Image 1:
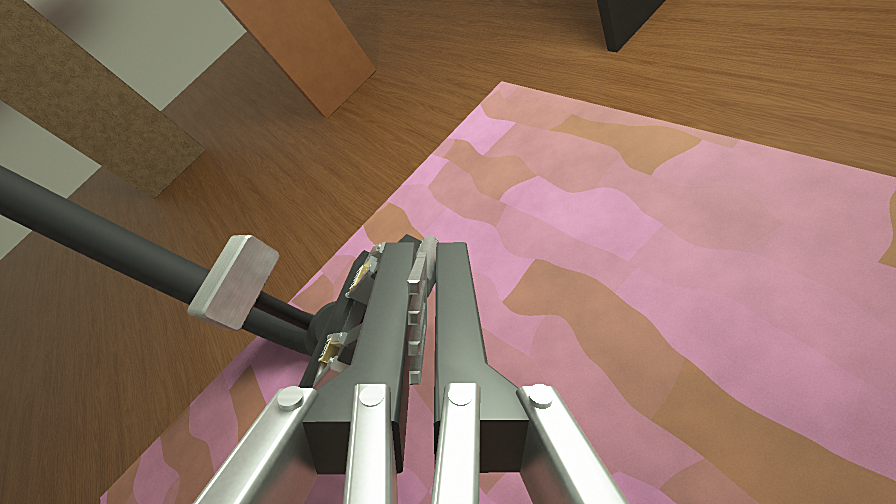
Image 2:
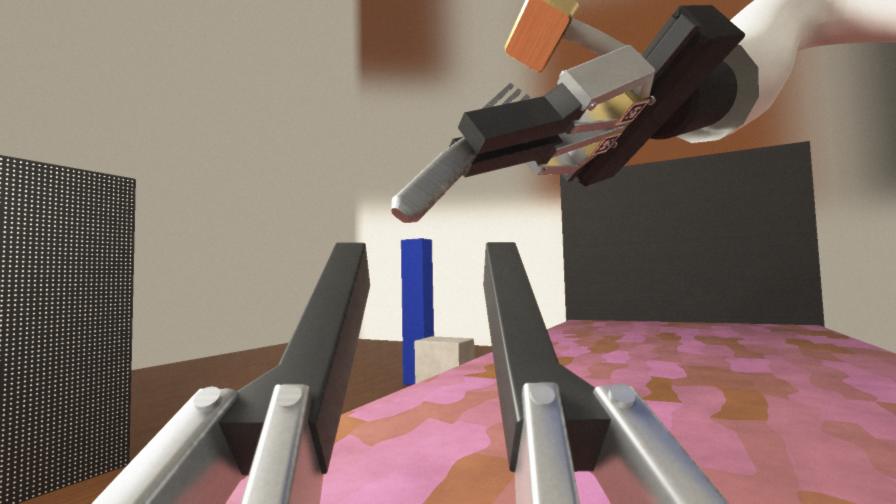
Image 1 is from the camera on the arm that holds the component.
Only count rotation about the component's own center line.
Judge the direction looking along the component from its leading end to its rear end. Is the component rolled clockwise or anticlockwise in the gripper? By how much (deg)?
0 deg
